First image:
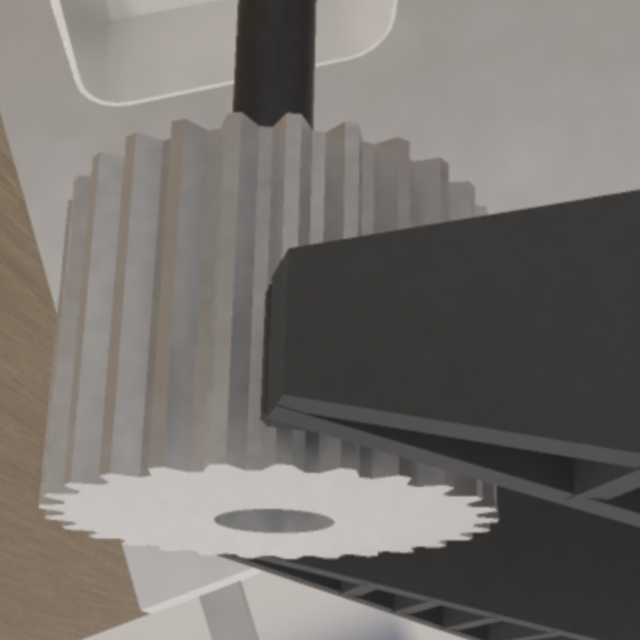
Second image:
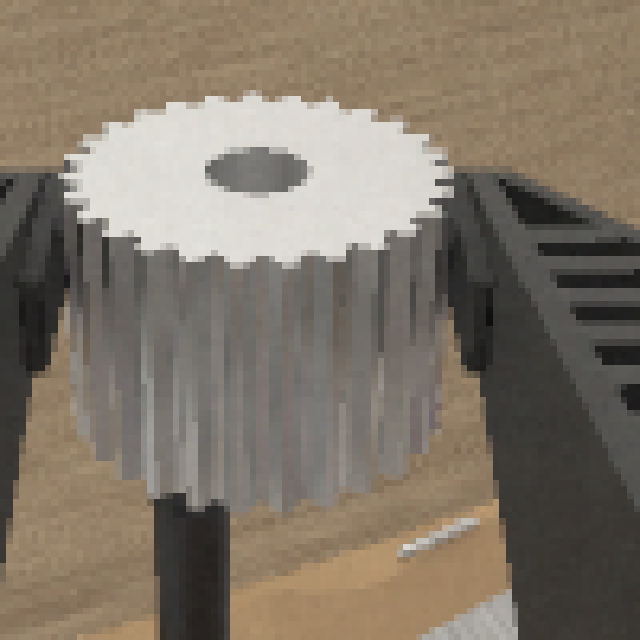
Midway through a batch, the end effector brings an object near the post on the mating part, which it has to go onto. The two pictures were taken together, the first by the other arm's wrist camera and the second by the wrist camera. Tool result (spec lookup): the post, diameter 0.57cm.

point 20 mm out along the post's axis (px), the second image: (184, 251)
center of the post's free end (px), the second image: (190, 488)
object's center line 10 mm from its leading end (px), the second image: (257, 281)
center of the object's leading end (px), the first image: (283, 236)
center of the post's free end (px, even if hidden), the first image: (271, 169)
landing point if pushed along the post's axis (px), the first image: (287, 129)
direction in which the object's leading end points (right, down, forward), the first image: [0.00, -0.96, 0.26]
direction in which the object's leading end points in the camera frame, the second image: [0.00, 0.93, 0.37]
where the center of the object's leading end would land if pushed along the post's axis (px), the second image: (256, 488)
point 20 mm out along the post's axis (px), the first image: (261, 444)
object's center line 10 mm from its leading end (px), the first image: (278, 386)

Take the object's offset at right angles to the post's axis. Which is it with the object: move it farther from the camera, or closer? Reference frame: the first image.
Move it farther from the camera, 5 mm.
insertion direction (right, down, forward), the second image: [0.00, 0.93, 0.37]
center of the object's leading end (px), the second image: (257, 402)

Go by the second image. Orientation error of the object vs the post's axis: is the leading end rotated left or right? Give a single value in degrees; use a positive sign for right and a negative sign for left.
0
